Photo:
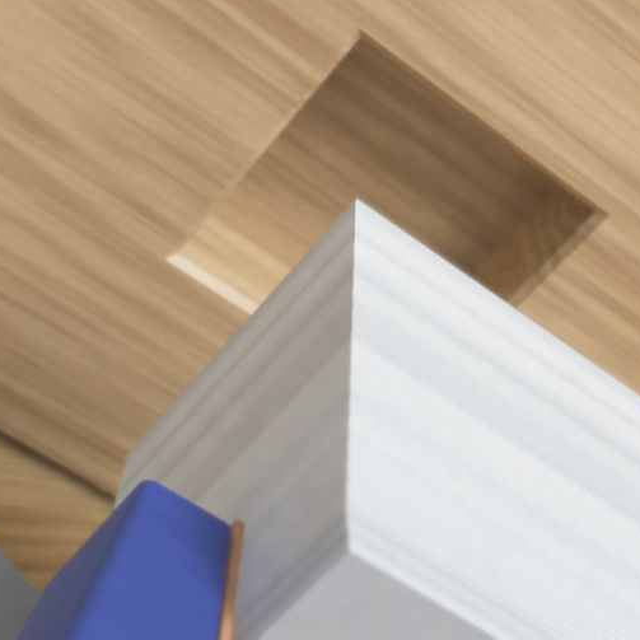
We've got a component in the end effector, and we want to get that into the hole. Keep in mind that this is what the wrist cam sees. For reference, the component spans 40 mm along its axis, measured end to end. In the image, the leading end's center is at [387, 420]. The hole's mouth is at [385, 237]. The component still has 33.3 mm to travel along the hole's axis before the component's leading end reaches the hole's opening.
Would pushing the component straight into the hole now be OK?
Yes. It's lined up and straight, so push it straight in.
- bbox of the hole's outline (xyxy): [177, 40, 597, 406]
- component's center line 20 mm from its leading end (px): [389, 584]
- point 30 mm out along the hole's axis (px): [387, 397]
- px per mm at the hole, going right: 8.7
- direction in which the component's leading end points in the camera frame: [0.00, -0.45, 0.89]
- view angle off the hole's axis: 30°
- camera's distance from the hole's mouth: 14.7 cm
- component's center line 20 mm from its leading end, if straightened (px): [390, 583]
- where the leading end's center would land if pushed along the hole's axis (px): [385, 237]
